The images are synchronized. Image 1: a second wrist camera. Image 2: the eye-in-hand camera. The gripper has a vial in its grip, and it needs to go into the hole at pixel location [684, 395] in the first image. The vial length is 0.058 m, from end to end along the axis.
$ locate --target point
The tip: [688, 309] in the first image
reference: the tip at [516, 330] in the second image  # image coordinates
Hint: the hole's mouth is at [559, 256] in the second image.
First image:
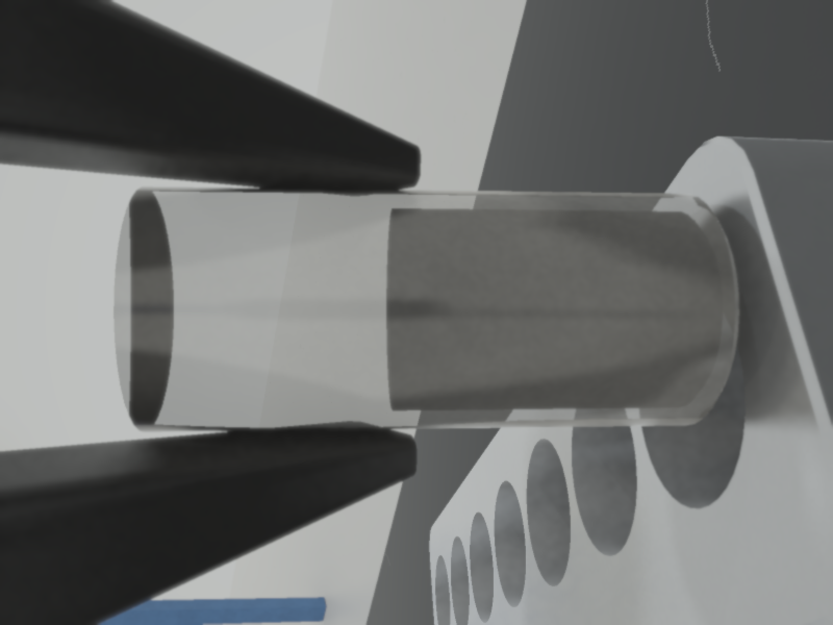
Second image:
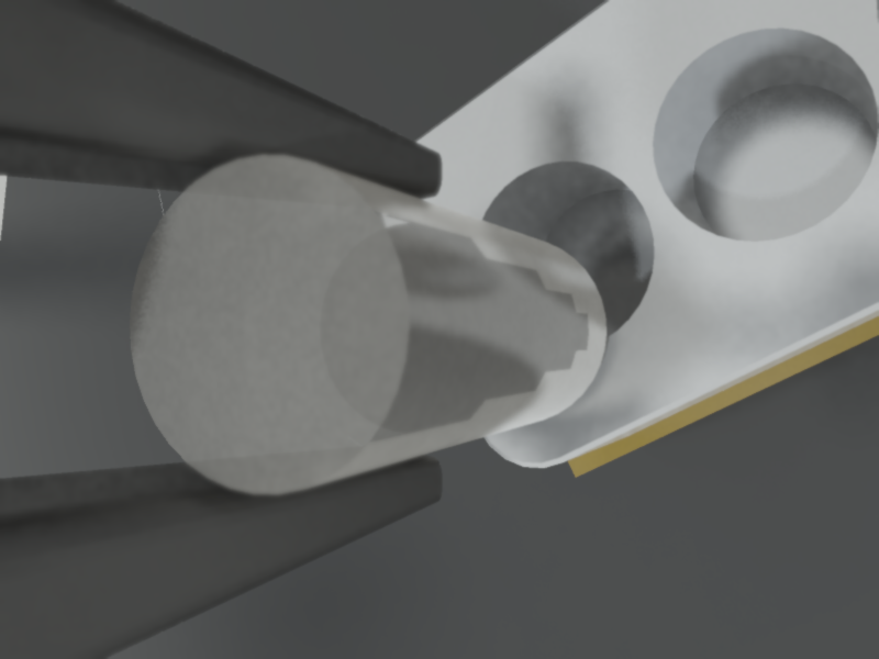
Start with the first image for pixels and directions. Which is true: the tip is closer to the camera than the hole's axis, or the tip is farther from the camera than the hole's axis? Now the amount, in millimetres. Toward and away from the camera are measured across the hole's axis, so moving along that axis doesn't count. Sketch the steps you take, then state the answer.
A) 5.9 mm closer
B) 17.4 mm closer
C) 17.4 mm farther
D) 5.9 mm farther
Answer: The first image: tip at [688, 309], hole at [684, 395]
The second image: tip at [516, 330], hole at [559, 256]
Let g be the gap along the axis, d the offset away from the first image's camera, and s the offset downward in the first image
s ≈ -9.7 mm
In the first image it looks -0.8 mm out along the axis: 0.89 g + 0.45 d + 0.02 s = -0.8
In the second image it looks 3.2 mm out along the axis: 0.35 g - 0.89 d + 0.3 s = 3.2
Solving: g = 2.3 mm, d = -5.9 mm
=> A
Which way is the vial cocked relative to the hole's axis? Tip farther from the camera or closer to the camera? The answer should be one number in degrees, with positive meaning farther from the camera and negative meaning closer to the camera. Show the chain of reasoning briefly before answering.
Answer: If it were straight, the vial would be seen about 63° from end-on
It's seen about 66° from end-on
Its tail end leans 66 - 63 = 3° farther from the camera, so its tip points closer to the camera
=> -3
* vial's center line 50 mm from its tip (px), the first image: [226, 309]
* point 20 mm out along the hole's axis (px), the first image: [518, 396]
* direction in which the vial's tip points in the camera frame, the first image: [1.00, 0.00, 0.09]
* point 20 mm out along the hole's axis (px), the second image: [499, 242]
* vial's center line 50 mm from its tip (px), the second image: [316, 325]
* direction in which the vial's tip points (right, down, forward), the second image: [0.42, 0.01, 0.91]
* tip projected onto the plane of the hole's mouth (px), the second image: [523, 330]
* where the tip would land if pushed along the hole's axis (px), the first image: [708, 309]
